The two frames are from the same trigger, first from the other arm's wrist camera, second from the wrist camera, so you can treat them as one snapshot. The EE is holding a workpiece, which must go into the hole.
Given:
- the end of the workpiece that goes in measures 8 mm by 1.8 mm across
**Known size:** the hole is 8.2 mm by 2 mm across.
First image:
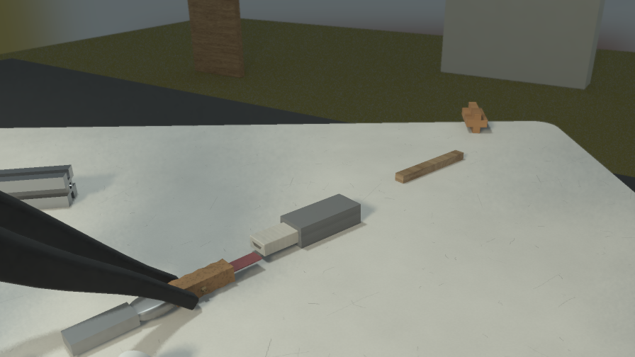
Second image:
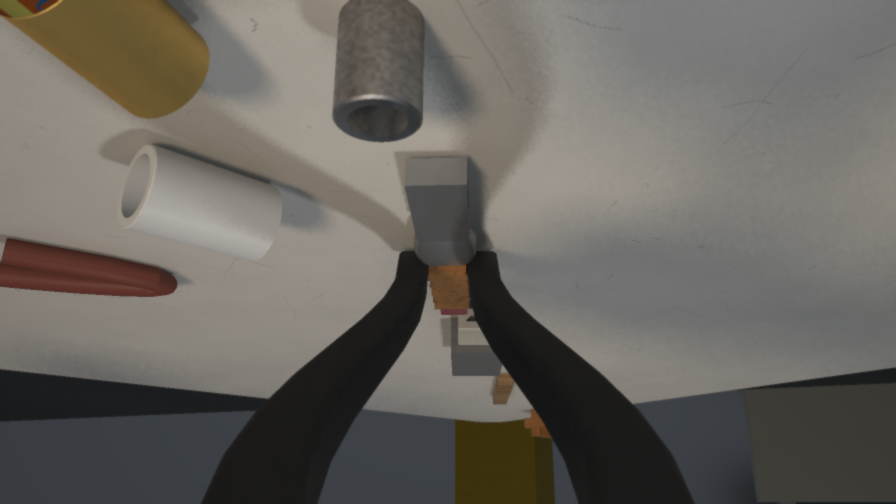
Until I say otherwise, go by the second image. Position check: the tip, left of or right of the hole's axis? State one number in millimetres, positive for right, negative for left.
-7.7
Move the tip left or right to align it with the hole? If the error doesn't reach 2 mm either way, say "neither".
right
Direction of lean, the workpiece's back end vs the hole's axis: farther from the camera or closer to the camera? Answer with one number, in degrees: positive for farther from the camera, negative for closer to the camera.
1
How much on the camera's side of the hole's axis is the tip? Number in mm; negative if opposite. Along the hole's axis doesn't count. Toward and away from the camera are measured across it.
-0.6
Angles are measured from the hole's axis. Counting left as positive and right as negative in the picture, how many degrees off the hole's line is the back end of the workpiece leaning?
2°
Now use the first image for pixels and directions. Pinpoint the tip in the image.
(258, 256)
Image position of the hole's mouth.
(256, 245)
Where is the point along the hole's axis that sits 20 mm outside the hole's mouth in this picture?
(222, 259)
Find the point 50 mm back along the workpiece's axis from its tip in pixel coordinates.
(165, 298)
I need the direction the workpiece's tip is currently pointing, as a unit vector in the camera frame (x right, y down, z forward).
[0.76, -0.29, 0.59]
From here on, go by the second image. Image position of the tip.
(454, 312)
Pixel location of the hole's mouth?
(479, 318)
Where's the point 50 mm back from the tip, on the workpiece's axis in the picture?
(446, 253)
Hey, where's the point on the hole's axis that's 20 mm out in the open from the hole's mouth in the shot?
(480, 300)
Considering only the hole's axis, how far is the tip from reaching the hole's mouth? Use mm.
4.4 mm
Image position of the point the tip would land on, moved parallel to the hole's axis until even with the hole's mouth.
(454, 316)
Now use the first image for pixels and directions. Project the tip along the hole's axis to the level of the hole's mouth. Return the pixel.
(265, 253)
